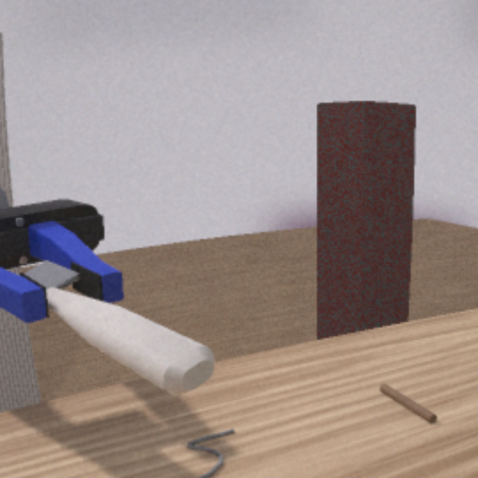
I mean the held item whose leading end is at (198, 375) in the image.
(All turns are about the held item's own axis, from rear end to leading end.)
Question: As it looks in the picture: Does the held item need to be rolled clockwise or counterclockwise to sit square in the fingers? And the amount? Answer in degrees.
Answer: 18.2° clockwise

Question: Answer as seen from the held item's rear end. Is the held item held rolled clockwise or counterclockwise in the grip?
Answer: clockwise

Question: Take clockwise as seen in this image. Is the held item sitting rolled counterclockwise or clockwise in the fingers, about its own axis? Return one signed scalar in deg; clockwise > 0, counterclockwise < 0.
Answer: -18.2
